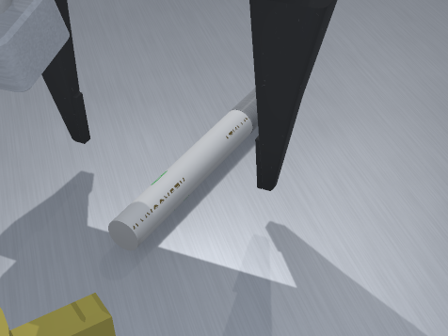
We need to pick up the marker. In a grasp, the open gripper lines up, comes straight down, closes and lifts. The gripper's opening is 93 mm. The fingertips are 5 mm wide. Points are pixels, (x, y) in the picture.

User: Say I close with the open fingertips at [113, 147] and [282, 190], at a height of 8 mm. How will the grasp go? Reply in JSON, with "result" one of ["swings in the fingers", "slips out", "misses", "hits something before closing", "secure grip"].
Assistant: {"result": "secure grip"}
